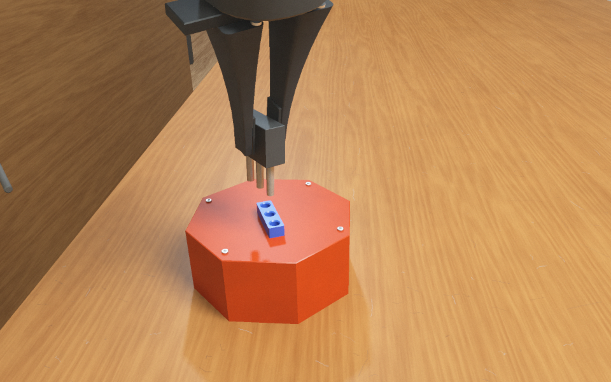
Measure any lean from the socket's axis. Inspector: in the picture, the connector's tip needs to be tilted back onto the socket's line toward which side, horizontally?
Right

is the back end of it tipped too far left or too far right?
right

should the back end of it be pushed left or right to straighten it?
left

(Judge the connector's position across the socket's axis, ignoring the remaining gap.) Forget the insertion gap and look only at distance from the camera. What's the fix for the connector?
Move it away from the camera.

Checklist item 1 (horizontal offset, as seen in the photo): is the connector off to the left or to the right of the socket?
Left

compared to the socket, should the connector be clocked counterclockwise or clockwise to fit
clockwise

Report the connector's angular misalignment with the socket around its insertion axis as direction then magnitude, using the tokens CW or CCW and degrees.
CCW 17

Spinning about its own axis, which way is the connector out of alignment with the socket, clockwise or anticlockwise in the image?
It's out anticlockwise.
